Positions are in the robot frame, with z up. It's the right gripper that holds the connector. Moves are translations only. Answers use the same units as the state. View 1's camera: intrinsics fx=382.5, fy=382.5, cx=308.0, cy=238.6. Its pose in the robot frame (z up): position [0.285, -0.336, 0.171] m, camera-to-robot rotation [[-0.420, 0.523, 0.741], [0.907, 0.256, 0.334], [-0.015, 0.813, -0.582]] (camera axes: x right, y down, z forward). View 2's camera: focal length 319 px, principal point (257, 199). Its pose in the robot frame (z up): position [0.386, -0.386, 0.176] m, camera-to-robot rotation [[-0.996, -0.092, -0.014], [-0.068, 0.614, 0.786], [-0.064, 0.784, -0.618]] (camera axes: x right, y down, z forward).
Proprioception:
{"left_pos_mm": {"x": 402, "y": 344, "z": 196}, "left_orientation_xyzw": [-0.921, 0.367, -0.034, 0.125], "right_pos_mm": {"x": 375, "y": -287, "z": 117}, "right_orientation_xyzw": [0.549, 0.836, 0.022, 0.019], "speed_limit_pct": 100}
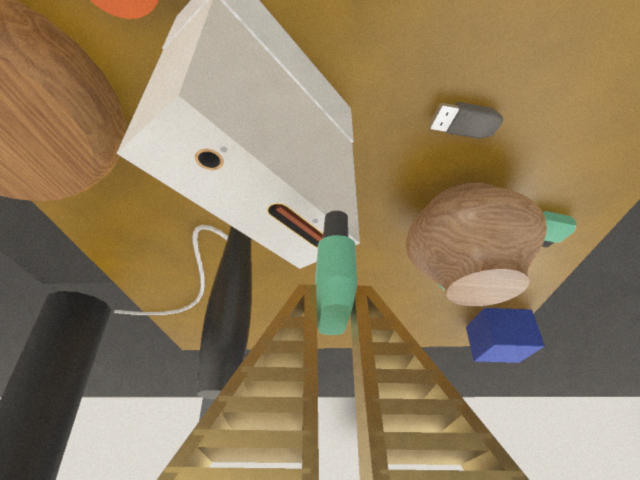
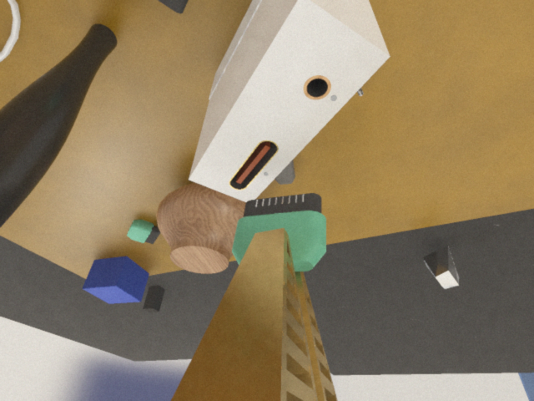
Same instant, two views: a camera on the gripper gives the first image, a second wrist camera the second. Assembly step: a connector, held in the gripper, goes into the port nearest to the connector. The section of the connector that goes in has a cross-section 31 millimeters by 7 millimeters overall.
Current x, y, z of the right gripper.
{"x": 375, "y": -287, "z": 117}
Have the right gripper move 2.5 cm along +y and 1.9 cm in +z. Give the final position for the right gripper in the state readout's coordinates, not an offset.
{"x": 375, "y": -262, "z": 136}
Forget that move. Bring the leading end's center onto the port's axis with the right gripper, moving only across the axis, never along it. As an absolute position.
{"x": 388, "y": -293, "z": 117}
